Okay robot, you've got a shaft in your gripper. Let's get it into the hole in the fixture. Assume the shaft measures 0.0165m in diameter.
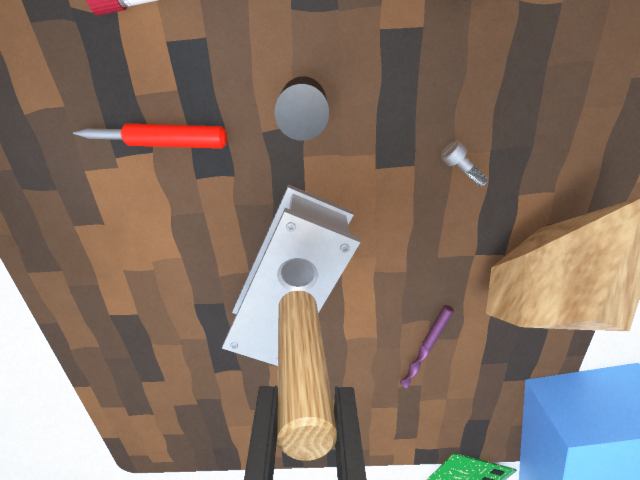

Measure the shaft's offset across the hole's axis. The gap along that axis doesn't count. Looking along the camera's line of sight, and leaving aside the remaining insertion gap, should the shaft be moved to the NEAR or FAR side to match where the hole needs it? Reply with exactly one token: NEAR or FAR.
FAR

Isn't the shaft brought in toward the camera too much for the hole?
Yes

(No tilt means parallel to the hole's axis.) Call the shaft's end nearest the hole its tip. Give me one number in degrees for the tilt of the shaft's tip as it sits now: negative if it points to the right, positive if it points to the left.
+4.0°

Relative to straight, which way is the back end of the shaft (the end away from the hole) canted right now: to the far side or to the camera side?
Camera side

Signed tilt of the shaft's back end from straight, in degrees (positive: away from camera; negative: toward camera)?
-5.3°

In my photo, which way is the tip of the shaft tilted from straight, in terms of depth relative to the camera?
Away from the camera
